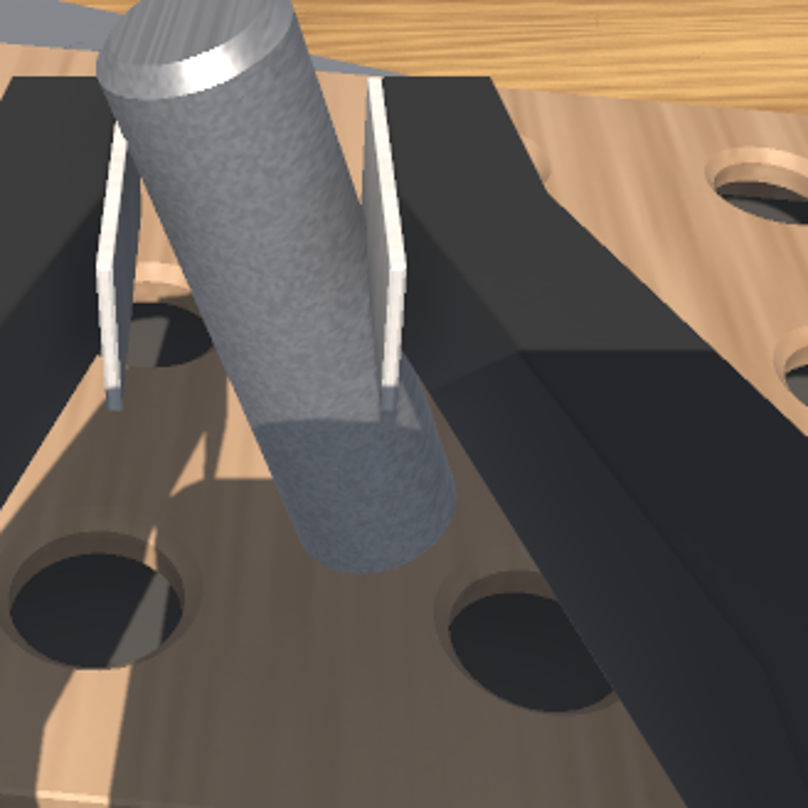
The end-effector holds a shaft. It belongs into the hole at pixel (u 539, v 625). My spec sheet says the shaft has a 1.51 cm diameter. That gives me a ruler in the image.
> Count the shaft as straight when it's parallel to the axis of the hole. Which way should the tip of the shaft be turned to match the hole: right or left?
Left
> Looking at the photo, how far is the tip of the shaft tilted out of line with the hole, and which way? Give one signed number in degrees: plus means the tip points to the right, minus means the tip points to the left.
20°
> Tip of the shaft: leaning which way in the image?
Right
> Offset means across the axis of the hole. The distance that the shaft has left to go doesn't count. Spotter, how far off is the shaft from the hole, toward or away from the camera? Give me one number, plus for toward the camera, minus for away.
+8.3 mm
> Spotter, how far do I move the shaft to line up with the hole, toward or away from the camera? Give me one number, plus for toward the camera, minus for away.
-8.3 mm
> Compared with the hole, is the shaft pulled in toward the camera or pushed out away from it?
Pulled in
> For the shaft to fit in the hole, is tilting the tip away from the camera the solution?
No
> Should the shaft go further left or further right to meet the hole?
right
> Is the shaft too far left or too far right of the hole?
left
